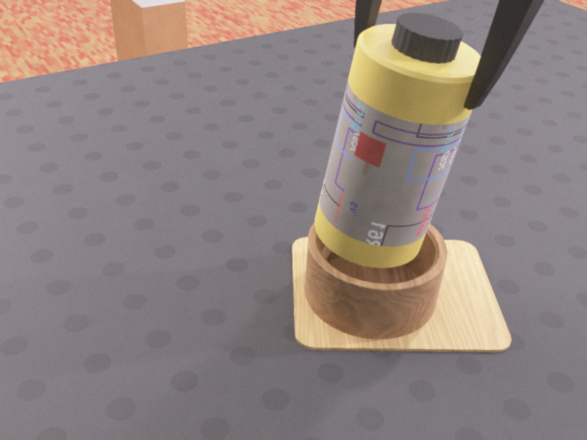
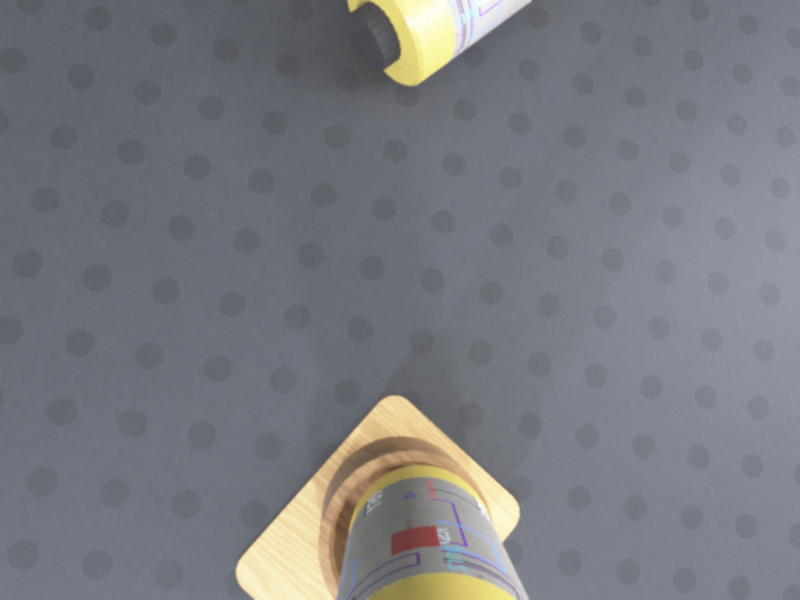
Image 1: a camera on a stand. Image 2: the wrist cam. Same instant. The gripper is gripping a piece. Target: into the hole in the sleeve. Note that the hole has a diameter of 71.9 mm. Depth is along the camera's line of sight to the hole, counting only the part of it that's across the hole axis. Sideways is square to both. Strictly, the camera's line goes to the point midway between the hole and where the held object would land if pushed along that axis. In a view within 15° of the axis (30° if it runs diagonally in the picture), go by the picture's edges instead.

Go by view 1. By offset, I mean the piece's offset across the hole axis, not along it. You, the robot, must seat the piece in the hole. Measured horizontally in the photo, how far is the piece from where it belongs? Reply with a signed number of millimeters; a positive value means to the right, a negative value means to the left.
-7 mm
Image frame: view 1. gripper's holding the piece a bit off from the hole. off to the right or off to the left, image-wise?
to the left
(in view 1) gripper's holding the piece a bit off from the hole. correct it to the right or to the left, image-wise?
to the right
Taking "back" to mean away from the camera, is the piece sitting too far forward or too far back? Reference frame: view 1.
too far forward
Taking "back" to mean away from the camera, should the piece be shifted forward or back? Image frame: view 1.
back
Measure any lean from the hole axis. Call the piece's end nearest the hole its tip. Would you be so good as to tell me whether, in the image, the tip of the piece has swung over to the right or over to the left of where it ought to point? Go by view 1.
It has swung 7° over to the left.
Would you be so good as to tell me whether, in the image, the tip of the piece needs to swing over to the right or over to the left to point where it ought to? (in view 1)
It needs to swing 7° over to the right.
